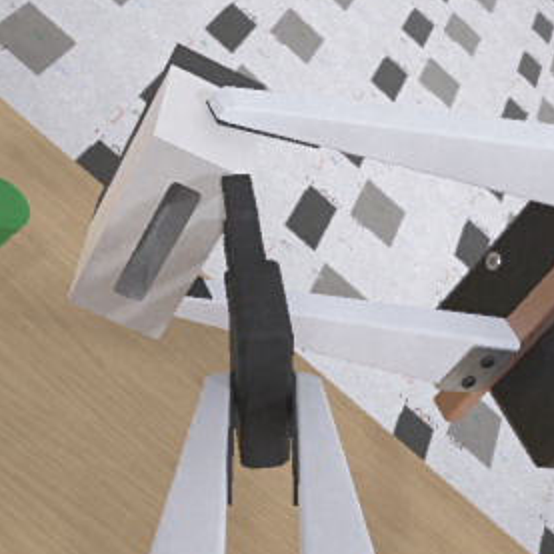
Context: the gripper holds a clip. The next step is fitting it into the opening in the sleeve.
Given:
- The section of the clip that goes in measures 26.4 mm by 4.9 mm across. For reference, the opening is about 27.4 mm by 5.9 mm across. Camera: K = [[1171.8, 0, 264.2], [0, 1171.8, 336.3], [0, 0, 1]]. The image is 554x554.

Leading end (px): [236, 229]
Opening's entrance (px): [156, 244]
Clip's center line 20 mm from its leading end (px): [249, 308]
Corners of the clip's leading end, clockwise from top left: [221, 175], [250, 173], [251, 279], [223, 281]
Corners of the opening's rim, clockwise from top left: [172, 180], [203, 194], [140, 303], [111, 291]
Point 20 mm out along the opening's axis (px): [140, 314]
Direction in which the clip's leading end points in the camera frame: [-0.12, -0.70, 0.71]
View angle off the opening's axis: 36°
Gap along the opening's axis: 1.9 mm
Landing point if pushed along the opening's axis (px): [237, 223]

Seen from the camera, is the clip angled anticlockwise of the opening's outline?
Yes

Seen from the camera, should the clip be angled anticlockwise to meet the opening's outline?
No

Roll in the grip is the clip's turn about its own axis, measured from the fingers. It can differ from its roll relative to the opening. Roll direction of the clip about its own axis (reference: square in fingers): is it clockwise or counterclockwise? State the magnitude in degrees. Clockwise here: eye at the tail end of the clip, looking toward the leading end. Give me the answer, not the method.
0°

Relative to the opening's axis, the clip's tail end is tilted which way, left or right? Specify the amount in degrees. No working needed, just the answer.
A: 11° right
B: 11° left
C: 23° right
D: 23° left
A

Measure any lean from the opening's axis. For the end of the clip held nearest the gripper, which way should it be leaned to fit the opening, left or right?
left

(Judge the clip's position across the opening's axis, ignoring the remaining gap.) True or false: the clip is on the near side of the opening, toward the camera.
True

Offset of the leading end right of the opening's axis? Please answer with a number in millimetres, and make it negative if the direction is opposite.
13.5

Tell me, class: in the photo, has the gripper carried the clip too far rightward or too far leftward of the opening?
It has carried it too far rightward.

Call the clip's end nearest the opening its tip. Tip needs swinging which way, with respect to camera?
Away from the camera.
